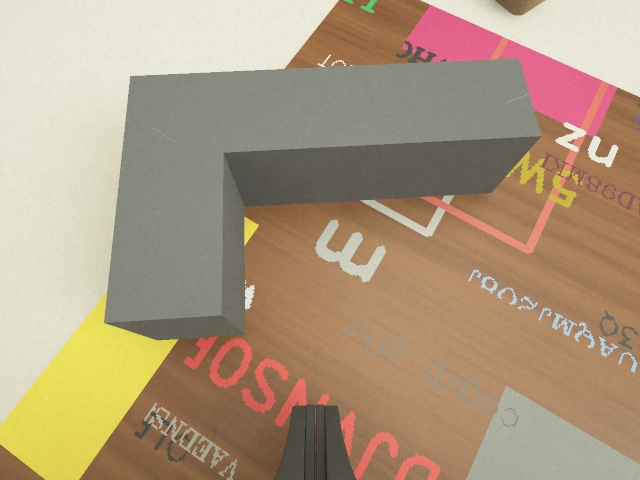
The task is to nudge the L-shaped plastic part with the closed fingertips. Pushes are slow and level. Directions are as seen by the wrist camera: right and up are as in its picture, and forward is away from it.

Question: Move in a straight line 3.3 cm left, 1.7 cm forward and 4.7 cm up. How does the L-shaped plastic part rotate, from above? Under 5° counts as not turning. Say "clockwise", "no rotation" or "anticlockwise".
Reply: clockwise
